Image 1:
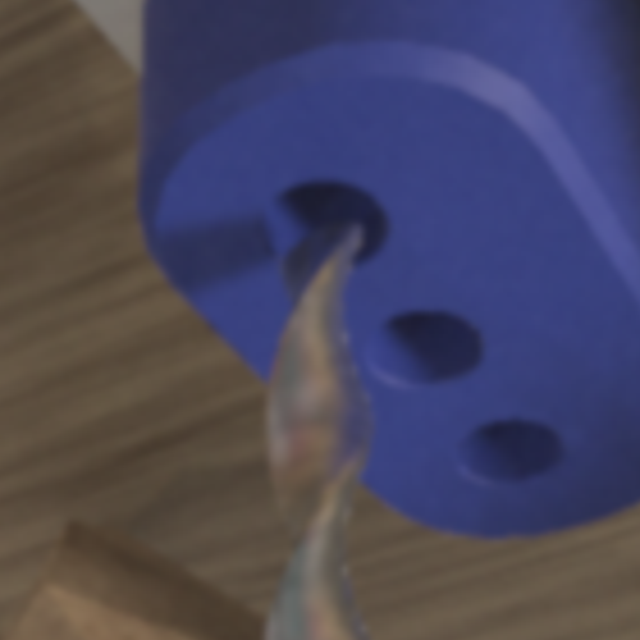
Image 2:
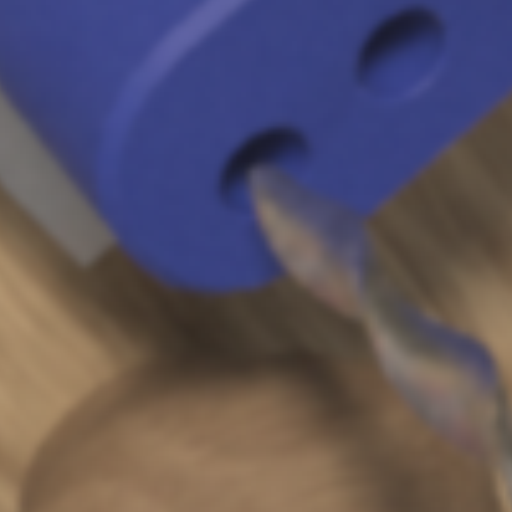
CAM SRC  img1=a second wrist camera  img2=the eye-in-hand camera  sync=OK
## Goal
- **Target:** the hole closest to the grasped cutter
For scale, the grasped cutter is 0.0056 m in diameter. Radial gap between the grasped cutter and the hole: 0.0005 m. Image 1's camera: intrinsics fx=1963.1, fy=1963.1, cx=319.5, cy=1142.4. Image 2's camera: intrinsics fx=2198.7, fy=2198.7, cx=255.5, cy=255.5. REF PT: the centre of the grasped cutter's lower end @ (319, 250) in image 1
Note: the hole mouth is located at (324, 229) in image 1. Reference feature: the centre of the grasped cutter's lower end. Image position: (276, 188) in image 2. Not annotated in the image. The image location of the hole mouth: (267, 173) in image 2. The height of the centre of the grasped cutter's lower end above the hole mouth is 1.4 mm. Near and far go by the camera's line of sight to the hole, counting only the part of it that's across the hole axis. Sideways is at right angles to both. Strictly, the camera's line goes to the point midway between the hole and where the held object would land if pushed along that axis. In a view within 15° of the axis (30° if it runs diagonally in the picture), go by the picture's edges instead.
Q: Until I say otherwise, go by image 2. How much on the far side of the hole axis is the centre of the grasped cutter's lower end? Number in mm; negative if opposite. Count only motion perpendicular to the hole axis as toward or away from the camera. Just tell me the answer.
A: 0.1

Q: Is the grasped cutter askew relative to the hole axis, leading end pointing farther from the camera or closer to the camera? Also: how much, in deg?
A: 0.0°

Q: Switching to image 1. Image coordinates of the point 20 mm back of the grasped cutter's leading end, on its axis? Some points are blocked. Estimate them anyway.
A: (319, 586)

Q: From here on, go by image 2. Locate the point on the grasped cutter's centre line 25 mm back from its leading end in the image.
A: (495, 428)

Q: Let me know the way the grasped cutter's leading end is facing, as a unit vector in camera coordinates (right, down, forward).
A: [-0.48, -0.55, 0.69]

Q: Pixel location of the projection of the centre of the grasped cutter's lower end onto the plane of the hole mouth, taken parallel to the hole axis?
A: (265, 176)

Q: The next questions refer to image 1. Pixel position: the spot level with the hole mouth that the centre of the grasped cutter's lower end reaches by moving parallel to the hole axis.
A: (319, 227)
